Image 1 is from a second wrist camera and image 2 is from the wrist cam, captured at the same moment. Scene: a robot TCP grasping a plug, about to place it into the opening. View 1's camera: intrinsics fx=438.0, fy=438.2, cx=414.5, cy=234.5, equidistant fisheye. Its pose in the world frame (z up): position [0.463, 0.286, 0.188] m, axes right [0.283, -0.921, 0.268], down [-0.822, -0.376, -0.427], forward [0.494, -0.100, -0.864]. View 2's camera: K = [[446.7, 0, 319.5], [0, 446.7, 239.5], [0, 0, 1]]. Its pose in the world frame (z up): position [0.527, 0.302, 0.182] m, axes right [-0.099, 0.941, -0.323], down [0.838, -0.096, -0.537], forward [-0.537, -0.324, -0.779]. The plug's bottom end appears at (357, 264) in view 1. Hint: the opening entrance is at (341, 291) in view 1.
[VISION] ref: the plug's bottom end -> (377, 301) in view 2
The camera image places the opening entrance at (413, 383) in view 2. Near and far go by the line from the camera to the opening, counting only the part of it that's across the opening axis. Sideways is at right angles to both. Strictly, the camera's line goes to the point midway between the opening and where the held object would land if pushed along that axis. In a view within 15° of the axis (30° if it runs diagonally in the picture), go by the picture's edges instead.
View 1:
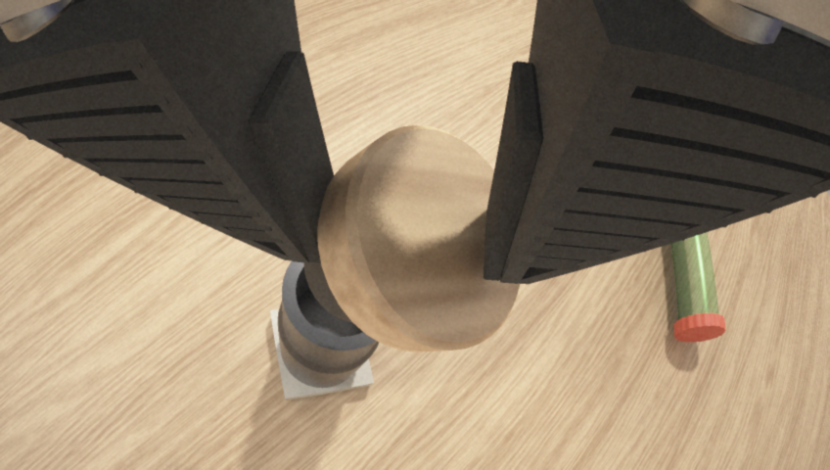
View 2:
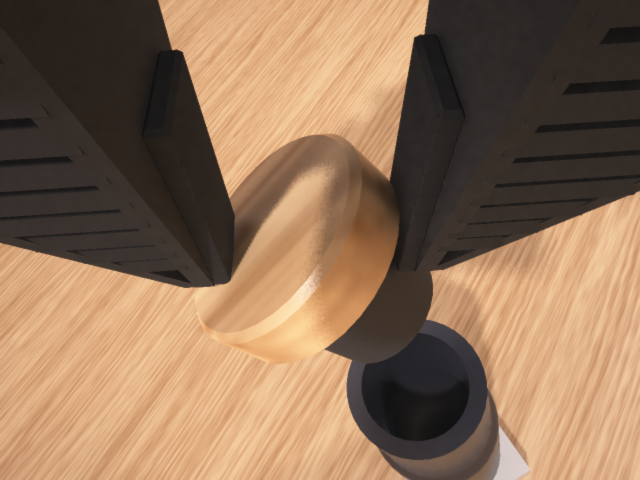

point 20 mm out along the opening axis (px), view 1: (352, 261)
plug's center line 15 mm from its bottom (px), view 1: (406, 247)
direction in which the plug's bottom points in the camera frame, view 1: [-0.61, 0.23, 0.76]
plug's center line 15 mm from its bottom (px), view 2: (317, 261)
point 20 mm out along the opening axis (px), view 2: (395, 351)
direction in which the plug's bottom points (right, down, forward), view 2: [0.67, 0.47, 0.58]
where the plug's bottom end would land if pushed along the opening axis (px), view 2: (408, 361)
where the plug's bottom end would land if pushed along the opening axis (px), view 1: (338, 310)

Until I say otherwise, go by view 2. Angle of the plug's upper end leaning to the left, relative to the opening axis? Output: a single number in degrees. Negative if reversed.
+20

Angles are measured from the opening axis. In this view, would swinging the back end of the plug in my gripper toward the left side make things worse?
Yes

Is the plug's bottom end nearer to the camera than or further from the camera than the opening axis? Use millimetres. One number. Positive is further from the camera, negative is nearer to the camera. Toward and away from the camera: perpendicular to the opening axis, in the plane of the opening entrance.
+5

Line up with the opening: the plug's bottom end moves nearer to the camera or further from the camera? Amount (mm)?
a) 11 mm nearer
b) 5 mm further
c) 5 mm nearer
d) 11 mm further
c

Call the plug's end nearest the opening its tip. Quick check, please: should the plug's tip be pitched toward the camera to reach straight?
No

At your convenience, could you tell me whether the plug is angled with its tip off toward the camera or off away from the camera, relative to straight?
Toward
